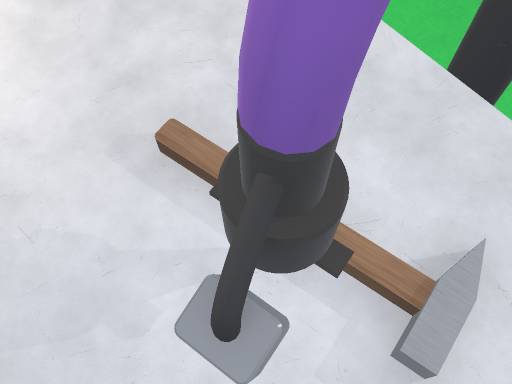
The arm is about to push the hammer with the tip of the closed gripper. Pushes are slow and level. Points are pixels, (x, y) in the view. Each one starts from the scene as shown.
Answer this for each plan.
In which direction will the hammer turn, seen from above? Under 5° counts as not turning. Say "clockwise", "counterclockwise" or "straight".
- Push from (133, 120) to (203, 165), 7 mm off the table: straight
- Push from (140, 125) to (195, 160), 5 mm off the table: straight
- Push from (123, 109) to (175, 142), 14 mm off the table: straight
